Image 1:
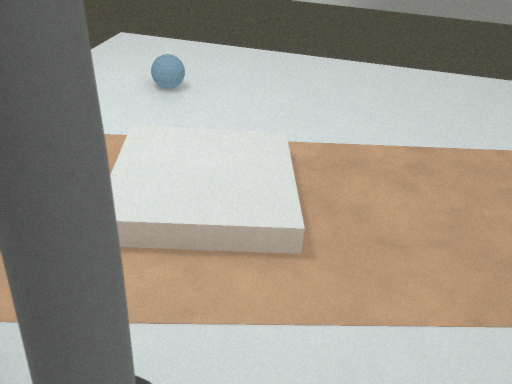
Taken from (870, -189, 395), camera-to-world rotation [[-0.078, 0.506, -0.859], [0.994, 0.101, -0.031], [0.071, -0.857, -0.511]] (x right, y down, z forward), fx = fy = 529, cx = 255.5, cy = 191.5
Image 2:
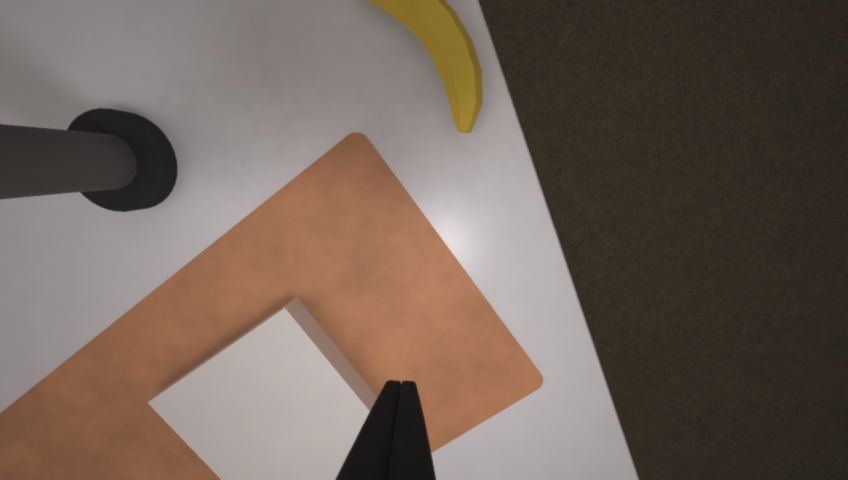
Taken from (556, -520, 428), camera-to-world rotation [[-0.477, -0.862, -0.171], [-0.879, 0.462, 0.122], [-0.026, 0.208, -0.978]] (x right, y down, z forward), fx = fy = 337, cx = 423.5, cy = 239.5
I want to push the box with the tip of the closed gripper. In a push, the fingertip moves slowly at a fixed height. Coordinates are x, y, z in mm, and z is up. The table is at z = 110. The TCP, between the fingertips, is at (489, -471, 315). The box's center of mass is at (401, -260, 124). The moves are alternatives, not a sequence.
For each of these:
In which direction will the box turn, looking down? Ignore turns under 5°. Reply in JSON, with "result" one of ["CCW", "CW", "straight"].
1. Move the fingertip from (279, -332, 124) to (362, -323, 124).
{"result": "CCW"}
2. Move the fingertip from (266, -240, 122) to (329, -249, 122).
{"result": "straight"}
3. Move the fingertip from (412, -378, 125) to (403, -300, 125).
{"result": "straight"}
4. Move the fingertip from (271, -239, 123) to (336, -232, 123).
{"result": "CW"}
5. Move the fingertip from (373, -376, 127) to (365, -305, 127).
{"result": "CW"}
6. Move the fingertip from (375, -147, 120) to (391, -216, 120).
{"result": "straight"}
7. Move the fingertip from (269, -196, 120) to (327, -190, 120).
{"result": "CW"}
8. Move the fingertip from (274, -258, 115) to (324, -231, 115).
{"result": "CW"}
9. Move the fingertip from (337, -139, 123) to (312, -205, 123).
{"result": "CCW"}
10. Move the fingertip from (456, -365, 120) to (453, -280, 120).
{"result": "CCW"}
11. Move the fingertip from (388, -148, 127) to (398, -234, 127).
{"result": "straight"}
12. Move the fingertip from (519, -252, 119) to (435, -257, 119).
{"result": "straight"}
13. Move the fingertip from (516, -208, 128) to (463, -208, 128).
{"result": "CCW"}
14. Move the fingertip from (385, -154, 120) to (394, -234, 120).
{"result": "straight"}
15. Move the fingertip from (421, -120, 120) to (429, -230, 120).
{"result": "CW"}
